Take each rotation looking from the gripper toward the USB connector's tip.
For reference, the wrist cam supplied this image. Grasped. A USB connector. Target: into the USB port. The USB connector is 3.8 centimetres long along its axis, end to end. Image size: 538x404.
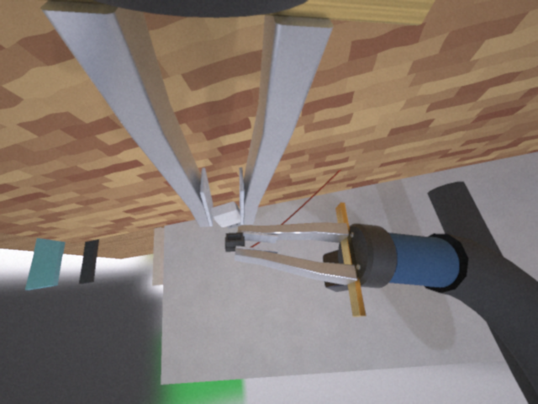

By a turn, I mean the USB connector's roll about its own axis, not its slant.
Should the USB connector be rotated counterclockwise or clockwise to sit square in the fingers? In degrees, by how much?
Clockwise, 12 degrees
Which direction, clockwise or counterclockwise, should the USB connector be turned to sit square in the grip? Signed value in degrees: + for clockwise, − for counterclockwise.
12
